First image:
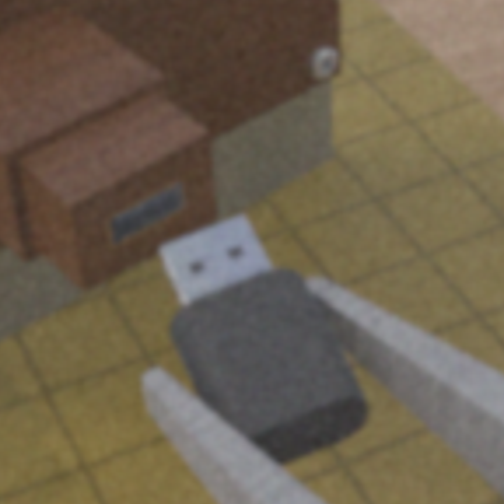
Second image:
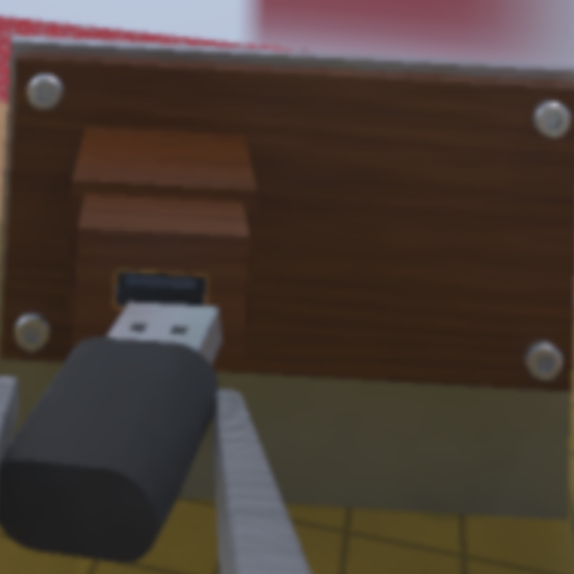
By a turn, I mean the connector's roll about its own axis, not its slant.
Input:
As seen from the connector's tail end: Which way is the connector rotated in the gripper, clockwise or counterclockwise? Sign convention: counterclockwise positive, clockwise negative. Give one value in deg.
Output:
10.2

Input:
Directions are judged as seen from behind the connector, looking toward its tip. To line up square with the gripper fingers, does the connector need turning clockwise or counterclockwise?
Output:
clockwise

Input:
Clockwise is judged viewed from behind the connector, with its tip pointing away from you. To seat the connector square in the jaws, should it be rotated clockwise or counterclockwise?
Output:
clockwise

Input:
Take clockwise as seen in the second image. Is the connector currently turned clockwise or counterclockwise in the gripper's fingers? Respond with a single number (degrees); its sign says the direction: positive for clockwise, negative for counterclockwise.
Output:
-10.2

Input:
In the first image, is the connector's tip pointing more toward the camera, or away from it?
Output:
away
